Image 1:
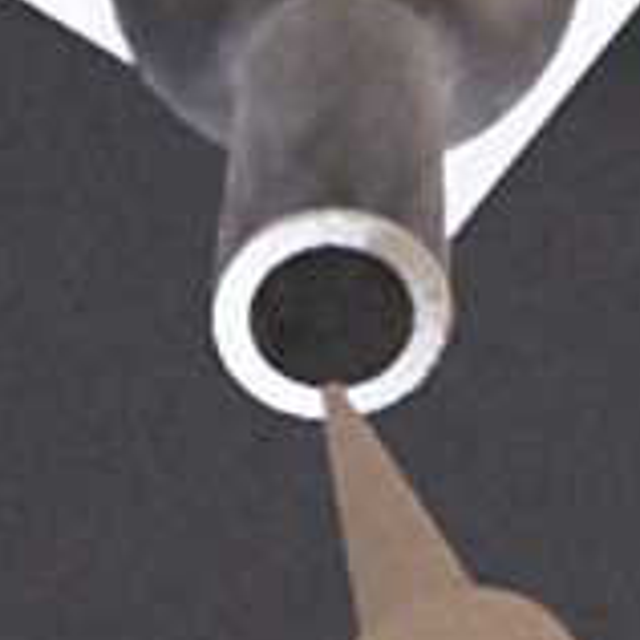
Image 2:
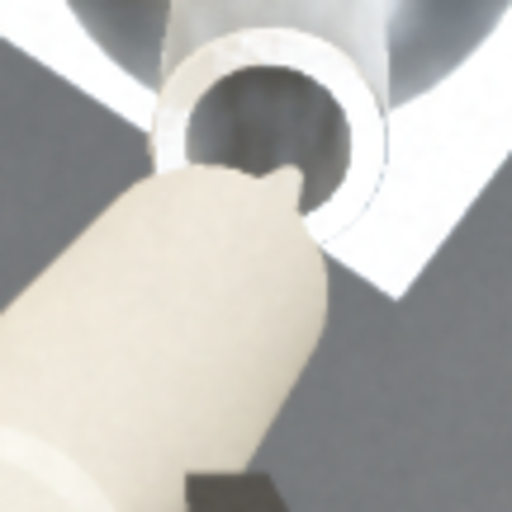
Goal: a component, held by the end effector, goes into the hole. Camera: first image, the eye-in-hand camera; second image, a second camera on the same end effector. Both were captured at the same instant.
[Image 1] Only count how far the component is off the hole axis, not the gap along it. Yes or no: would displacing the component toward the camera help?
Yes
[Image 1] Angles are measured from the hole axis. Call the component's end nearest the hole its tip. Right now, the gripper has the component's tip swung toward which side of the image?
Left
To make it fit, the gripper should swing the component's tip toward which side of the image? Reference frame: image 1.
Right
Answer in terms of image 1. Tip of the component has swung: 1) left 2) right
1
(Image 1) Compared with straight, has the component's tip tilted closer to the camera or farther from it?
Farther from the camera.
